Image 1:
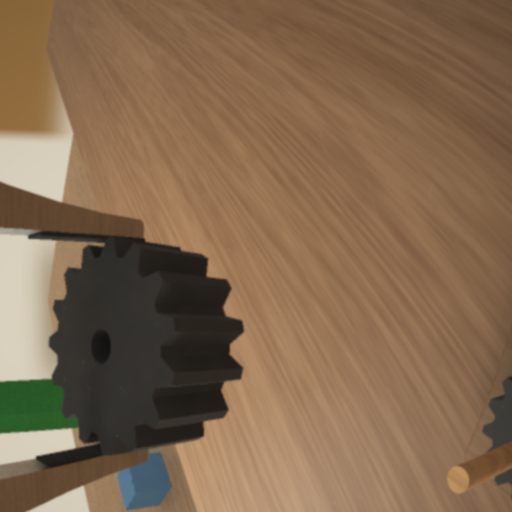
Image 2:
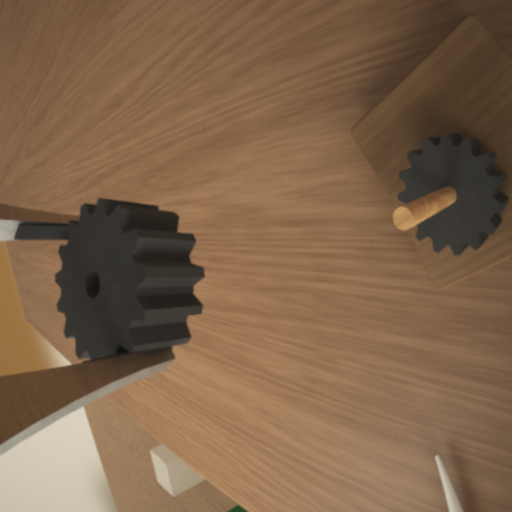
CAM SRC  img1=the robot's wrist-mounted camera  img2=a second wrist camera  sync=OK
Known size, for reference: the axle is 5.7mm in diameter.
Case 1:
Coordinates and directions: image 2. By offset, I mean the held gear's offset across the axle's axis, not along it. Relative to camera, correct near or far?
Near

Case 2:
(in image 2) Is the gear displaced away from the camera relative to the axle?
Yes

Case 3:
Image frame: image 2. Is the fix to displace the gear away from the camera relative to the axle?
No

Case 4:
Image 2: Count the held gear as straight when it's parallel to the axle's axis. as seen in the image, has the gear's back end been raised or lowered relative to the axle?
it's been raised.

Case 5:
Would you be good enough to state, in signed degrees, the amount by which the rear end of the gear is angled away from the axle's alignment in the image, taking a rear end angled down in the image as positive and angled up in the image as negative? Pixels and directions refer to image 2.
-13°

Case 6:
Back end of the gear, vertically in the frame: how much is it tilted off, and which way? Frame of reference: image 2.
13°, up

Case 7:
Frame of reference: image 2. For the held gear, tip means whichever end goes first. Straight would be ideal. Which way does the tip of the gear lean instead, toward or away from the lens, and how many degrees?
Away from the lens, 15°
